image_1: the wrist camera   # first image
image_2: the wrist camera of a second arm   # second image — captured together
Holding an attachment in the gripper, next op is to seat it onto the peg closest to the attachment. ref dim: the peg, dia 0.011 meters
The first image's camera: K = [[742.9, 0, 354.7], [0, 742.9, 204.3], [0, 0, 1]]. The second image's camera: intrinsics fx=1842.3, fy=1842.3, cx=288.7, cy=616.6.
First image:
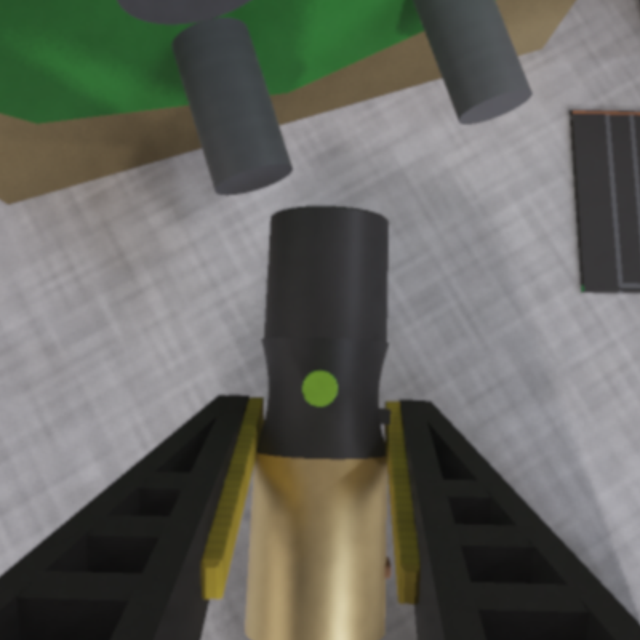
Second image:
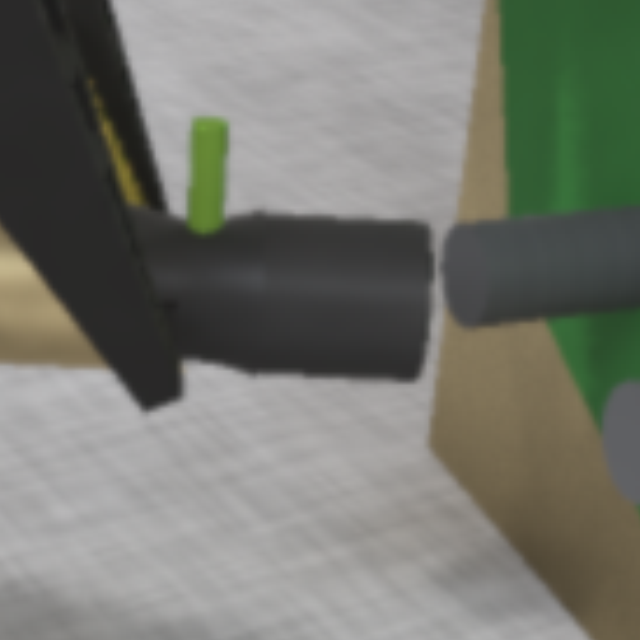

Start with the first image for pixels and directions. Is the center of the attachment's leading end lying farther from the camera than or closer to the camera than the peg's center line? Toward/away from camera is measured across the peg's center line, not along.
closer
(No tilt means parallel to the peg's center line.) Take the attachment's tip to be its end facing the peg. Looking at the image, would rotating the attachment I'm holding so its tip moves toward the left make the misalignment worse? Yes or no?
No
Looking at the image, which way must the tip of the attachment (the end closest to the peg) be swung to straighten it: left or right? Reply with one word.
left
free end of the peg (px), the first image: (254, 180)
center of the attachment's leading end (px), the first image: (329, 218)
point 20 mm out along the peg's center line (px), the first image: (298, 322)
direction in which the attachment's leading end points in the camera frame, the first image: [0.03, -0.97, 0.23]
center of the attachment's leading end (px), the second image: (422, 302)
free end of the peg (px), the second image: (463, 276)
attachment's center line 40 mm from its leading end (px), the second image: (13, 280)
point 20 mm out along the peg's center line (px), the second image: (283, 295)
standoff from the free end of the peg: 0.85 cm
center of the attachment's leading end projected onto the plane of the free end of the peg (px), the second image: (499, 294)
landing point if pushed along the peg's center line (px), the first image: (310, 159)
